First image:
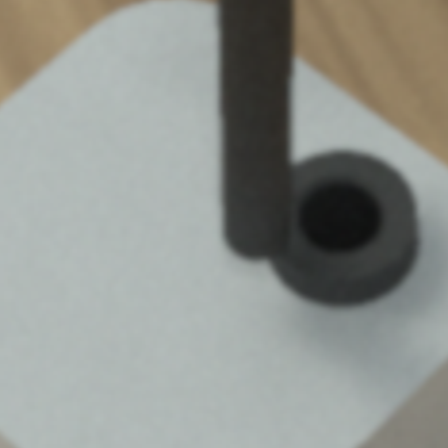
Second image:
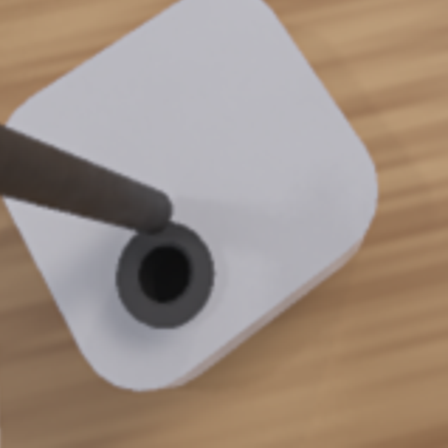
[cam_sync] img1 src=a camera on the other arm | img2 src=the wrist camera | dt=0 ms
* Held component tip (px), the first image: (256, 230)
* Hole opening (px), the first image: (340, 213)
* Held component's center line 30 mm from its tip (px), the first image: (256, 60)
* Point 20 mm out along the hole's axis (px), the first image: (327, 80)
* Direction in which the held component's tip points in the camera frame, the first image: [0.01, 0.59, 0.81]
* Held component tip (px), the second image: (152, 211)
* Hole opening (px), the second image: (164, 273)
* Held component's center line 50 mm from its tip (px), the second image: (28, 170)
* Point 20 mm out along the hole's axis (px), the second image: (146, 260)
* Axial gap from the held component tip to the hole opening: 0.0030 m
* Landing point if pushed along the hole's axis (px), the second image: (154, 214)
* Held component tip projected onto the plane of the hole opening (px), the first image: (258, 249)

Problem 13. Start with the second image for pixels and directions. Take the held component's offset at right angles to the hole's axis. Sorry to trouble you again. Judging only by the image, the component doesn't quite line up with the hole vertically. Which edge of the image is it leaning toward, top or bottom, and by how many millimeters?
Top, 7.8 mm

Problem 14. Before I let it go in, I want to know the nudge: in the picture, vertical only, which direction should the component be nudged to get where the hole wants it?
Down

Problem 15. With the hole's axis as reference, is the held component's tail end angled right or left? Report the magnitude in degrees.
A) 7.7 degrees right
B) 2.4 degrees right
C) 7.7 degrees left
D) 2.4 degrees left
C

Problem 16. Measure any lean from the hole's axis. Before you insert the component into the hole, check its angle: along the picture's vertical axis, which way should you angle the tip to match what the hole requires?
Down

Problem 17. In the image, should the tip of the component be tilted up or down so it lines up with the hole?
down

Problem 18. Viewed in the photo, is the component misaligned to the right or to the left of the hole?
Left

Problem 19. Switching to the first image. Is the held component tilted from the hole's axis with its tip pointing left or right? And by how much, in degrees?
Left, 3.3 degrees

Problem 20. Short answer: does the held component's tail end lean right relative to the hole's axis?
Yes

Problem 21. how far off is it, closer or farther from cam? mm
closer, 2.8 mm

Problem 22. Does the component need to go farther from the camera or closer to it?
Farther from the camera, by 2.8 mm.

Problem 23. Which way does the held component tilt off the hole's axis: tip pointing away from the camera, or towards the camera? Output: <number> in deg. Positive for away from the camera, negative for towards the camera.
7.3

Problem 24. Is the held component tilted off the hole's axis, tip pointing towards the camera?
No
